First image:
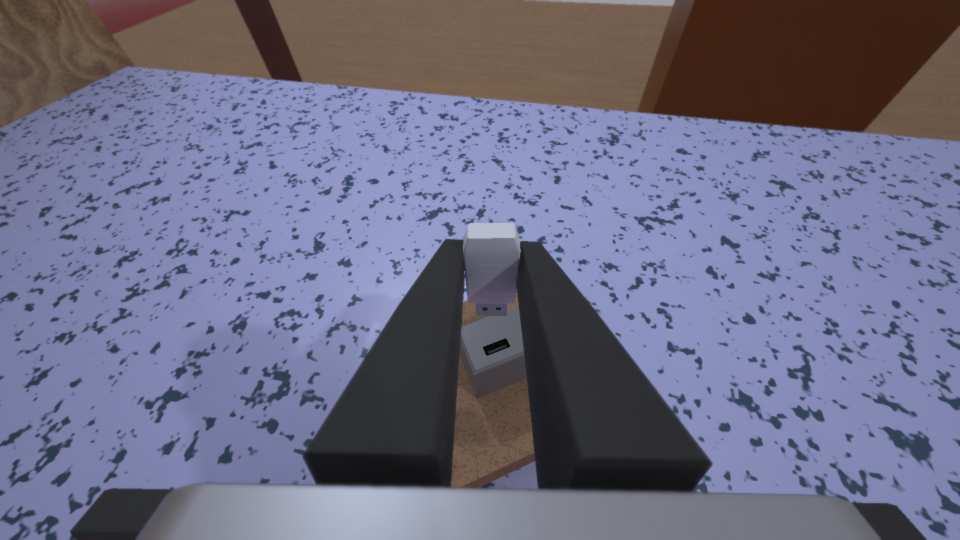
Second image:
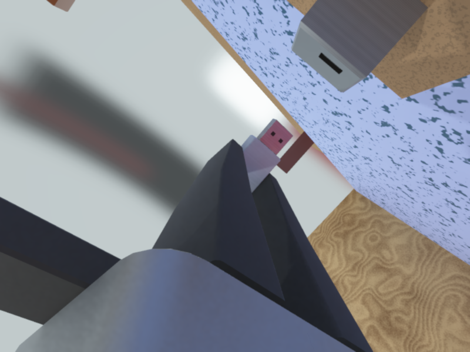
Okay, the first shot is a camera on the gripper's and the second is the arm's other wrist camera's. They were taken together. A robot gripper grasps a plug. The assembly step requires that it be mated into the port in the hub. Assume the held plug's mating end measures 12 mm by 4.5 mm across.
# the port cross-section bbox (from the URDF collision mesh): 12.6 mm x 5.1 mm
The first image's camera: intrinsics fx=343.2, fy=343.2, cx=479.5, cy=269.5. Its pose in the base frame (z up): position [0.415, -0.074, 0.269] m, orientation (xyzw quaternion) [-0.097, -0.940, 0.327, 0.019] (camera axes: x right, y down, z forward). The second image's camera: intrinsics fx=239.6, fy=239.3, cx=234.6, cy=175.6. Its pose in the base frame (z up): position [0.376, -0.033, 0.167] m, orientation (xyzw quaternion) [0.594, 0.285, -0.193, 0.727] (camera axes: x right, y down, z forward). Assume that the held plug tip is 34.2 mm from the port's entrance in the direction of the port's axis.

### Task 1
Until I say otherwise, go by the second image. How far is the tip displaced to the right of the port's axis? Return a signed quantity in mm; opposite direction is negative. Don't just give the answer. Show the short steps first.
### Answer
Tip at [283, 126], port at [330, 63]
Gap along the axis ≈ 34.2 mm
Pushed straight in, it lands at [334, 67]
Its miss has a component of 5.6 px to the right
Scale that way ≈ 2.24 px/mm
Offset = 5.6 / 2.24 = 2.5 mm
Final answer: 2.5

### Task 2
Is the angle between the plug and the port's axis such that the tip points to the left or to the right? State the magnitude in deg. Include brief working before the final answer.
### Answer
Tip at [283, 126]
20 mm back along its center line: [255, 159]
If it were straight, that would be at [255, 159]
The difference has a component of 0.0 px to the right
At about 2.1 px/mm, that's 0.0 / 2.1 = 0.0 mm
Its tail end leans asin(0.0 / 20) = 0° that way
Final answer: 0°

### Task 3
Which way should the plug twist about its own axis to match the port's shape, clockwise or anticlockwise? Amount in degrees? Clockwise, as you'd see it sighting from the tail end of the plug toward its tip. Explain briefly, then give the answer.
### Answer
Across its tip, its midline runs from [274, 118] to [291, 135]
Matched to the port, that would run from [273, 118] to [293, 135]
So it's rolled about 23° clockwise
Final answer: 23° anticlockwise
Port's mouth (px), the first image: [496, 346]
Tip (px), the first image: [491, 311]
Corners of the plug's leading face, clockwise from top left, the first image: [476, 306], [506, 306], [506, 316], [476, 316]
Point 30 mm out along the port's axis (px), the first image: [497, 314]
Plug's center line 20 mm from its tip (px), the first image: [491, 282]
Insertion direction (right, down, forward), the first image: [0.03, 0.62, 0.79]
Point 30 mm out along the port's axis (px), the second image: [285, 116]
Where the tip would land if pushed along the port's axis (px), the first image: [491, 348]

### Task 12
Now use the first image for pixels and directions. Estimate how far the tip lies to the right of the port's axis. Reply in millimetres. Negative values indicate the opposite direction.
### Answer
-2.3

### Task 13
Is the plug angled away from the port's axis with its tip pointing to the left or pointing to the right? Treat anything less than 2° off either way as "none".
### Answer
none
